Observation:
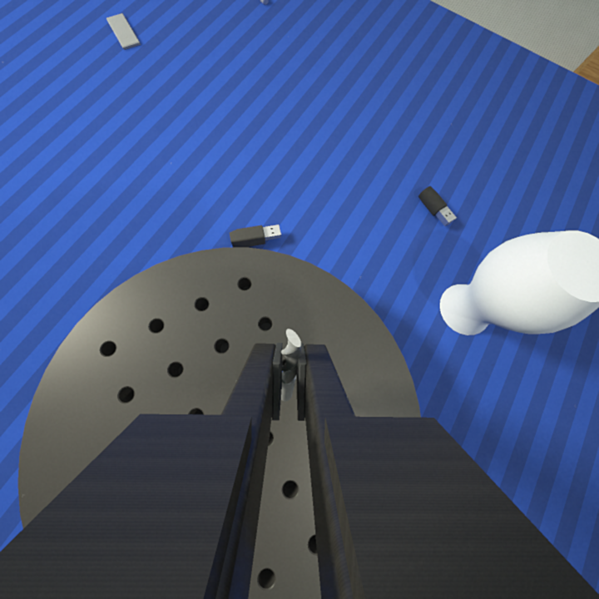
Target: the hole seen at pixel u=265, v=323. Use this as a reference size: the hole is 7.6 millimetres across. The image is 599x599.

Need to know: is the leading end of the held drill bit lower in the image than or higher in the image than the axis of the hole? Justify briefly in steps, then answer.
Lower end at (285, 394), hole at (265, 323)
Gap along the axis ≈ 9.6 mm
Pushed straight in, it lands at (284, 393)
Its miss has a component of 69.7 px toward the bottom of the picture
Scale that way ≈ 1.9 px/mm
Offset = 69.7 / 1.9 = 36.7 mm
Answer: Lower

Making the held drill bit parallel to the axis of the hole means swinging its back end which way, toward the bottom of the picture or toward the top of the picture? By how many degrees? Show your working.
Lower end at (285, 394)
50 mm back along its center line: (290, 358)
If it were straight, that would be at (290, 401)
The difference has a component of 43.5 px toward the top of the picture
At about 3.08 px/mm, that's 43.5 / 3.08 = 14.1 mm
Its back end leans asin(14.1 / 50) = 16° that way, so its lower end points toward the bottom of the picture
Answer: Down, 16°

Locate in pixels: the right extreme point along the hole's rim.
(272, 323)

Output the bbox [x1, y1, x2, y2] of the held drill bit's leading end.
[279, 389, 290, 400]

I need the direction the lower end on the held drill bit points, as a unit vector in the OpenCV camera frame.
[-0.07, 0.52, 0.85]

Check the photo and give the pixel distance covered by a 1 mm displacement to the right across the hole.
1.8

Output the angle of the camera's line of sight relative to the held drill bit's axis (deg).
14°
